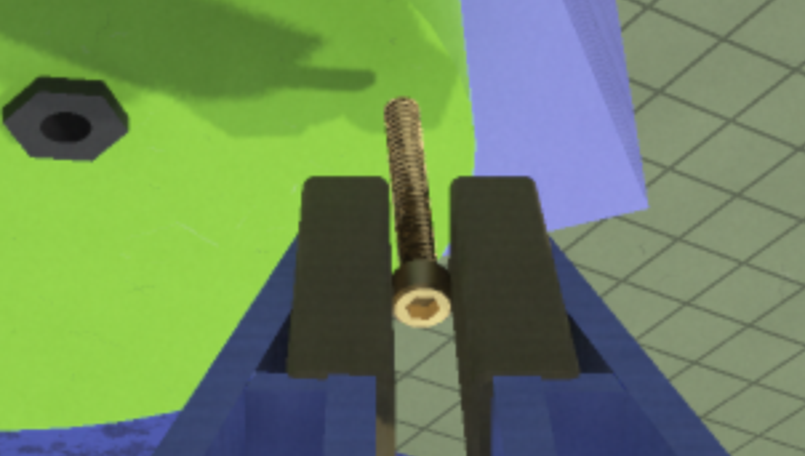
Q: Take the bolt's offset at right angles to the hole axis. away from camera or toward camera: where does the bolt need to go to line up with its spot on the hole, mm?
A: away from camera, 3.2 mm

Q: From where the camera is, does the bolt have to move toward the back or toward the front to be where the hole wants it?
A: back

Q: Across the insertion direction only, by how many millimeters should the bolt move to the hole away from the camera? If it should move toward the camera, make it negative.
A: +3.2 mm

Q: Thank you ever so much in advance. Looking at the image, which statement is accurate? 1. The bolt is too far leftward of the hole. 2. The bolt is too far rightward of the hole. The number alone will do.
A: 2

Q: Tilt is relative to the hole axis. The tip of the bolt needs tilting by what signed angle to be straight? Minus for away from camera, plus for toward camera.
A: +11°
